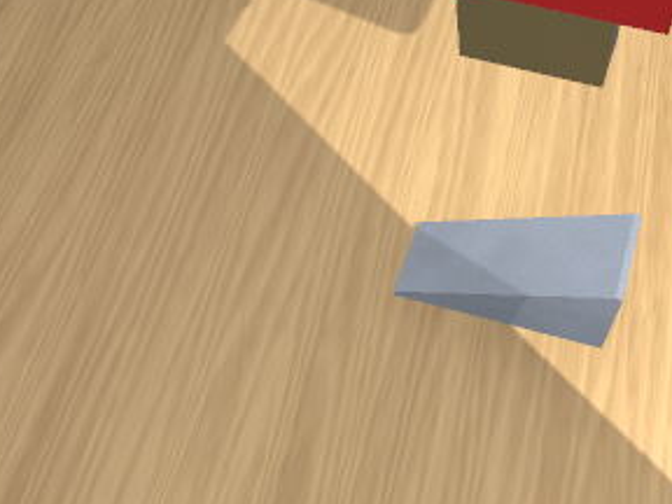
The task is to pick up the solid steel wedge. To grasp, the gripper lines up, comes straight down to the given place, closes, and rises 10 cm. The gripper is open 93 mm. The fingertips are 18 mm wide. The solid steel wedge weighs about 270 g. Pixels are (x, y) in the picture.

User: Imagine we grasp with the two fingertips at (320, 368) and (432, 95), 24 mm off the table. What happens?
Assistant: The fingers miss it, and close on air.
